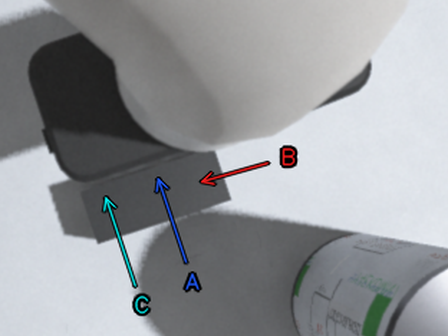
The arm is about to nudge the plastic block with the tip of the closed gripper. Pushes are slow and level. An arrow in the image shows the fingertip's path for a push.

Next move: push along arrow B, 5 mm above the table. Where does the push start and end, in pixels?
From (268, 163) to (201, 181)

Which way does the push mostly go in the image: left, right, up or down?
left

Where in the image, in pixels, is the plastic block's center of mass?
(154, 195)

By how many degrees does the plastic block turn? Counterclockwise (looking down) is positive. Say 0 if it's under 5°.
0
